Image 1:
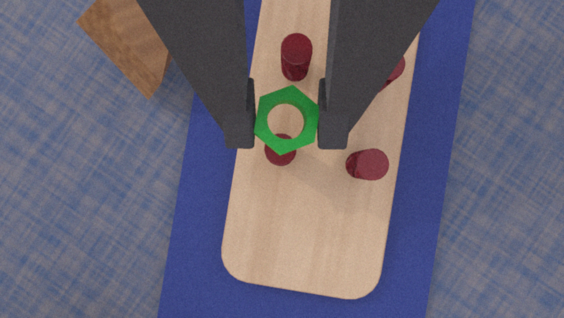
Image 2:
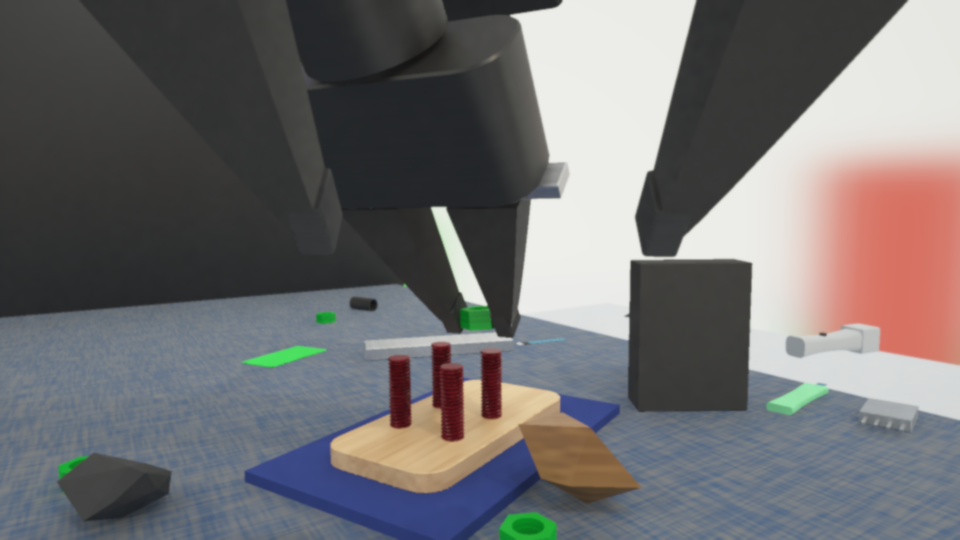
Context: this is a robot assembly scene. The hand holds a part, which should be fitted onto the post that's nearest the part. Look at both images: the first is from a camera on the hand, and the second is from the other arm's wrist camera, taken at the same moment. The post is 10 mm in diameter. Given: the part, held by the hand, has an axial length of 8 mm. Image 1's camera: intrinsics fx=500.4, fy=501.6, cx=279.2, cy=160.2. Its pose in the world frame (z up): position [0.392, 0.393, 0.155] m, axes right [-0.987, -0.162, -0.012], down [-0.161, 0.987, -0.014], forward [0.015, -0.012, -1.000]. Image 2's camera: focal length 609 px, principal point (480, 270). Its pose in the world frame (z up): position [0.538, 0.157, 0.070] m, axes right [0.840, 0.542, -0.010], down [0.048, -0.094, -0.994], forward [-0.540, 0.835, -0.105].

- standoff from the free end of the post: 12.1 mm
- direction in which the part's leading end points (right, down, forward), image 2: [0.07, 0.99, 0.08]
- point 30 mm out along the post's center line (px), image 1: (278, 144)
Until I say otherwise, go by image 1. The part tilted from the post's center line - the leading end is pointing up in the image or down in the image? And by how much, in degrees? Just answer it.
0°
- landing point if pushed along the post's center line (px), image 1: (285, 126)
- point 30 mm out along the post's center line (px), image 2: (490, 285)
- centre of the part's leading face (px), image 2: (481, 327)
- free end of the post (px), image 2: (491, 350)
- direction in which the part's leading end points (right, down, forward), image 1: [-0.05, 0.01, 1.00]
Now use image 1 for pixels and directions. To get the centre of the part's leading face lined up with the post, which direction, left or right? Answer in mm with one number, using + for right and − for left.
-1.5
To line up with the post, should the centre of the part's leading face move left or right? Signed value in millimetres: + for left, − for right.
1.5
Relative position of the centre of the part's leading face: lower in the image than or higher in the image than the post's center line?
higher
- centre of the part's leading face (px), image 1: (285, 122)
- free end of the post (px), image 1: (280, 149)
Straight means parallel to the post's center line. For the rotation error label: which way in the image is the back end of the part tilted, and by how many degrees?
Right, 4°
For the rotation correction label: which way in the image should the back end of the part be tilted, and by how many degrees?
Left, 4°
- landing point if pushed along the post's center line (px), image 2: (482, 353)
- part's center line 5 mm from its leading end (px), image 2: (481, 315)
